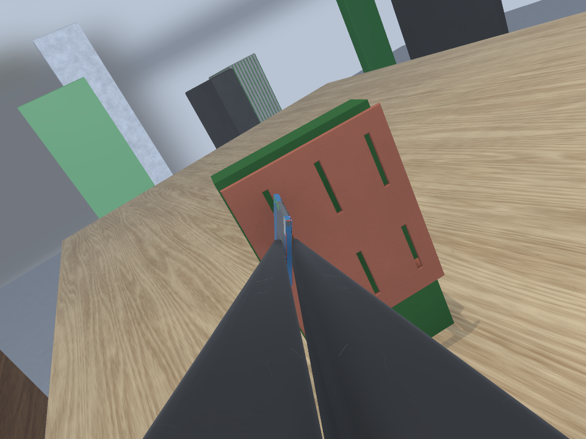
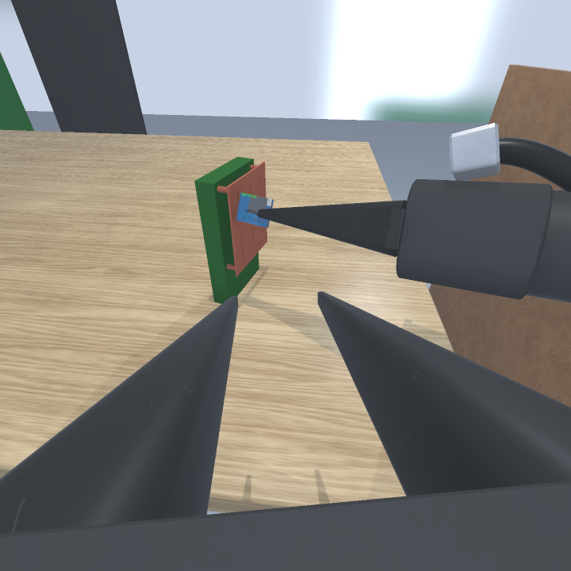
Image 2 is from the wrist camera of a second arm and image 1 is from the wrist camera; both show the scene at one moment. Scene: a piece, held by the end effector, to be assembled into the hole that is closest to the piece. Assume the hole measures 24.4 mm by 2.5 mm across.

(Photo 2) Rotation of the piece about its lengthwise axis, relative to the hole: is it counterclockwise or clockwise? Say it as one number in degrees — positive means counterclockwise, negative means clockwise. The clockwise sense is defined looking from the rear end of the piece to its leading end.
-25
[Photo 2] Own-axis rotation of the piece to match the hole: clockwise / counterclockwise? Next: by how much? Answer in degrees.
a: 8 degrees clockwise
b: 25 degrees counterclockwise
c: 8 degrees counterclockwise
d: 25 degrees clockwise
b
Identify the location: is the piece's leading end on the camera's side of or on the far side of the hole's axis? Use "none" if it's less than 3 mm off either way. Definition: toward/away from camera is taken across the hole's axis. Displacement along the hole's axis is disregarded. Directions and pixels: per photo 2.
none
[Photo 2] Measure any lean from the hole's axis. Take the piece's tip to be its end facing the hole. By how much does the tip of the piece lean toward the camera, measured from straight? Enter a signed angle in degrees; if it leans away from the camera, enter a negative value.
-6°
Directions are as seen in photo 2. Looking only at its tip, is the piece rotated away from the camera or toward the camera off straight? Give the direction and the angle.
Away from the camera, 6°
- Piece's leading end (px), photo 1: (276, 222)
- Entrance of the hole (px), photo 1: (278, 216)
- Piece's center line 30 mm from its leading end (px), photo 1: (288, 251)
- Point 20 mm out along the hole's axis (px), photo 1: (291, 231)
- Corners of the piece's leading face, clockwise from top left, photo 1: (273, 193), (278, 193), (279, 249), (274, 249)
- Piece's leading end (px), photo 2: (238, 206)
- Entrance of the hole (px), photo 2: (239, 204)
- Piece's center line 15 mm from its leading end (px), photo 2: (253, 209)
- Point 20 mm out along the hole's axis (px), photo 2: (259, 207)
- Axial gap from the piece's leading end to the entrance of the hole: 0.7 mm
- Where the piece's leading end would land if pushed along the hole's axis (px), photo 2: (238, 206)
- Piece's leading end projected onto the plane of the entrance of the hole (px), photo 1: (276, 221)
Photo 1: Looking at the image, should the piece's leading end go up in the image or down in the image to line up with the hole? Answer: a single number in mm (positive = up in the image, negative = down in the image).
2.0
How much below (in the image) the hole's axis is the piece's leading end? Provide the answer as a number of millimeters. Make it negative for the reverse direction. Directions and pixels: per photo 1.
2.0
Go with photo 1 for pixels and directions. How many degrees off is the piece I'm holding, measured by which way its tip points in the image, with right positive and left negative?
6°
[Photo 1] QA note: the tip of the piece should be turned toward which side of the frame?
Left
